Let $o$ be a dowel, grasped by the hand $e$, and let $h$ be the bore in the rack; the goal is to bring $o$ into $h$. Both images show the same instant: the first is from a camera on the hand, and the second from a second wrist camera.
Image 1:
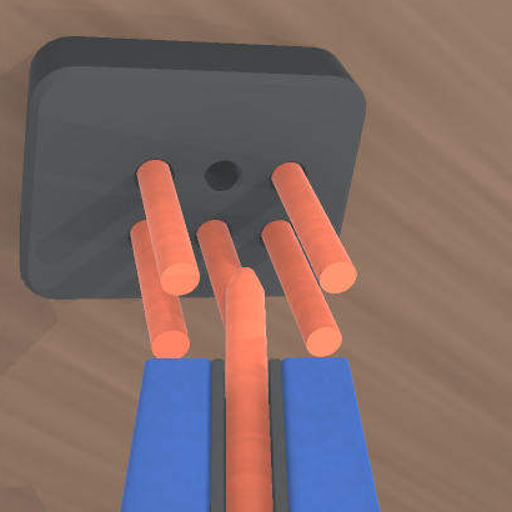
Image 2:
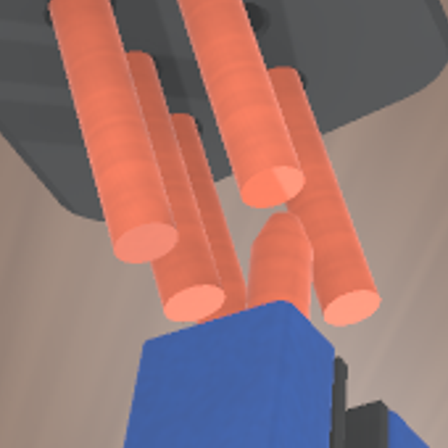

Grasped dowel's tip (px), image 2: [284, 221]
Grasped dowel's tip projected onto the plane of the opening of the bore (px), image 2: [217, 24]
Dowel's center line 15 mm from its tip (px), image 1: [247, 400]
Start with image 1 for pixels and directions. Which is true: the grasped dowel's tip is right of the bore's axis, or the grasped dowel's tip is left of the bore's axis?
Left
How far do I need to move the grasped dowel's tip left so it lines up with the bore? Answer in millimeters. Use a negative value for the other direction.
-1.5
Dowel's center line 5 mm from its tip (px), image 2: [279, 281]
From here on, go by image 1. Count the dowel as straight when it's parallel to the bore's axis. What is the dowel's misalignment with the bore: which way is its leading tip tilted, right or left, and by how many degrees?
Right, 15 degrees
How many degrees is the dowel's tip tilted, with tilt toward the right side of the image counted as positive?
15°
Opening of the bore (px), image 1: [222, 177]
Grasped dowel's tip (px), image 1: [244, 273]
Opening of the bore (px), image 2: [236, 26]
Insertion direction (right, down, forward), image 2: [-0.31, -0.72, 0.62]
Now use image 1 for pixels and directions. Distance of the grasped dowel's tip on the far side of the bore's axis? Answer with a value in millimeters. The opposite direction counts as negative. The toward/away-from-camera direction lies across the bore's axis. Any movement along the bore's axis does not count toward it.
0.6
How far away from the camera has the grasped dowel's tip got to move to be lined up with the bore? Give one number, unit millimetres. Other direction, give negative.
-0.6
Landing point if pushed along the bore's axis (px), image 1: [213, 185]
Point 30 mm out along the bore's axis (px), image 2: [355, 368]
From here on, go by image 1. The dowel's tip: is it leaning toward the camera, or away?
toward
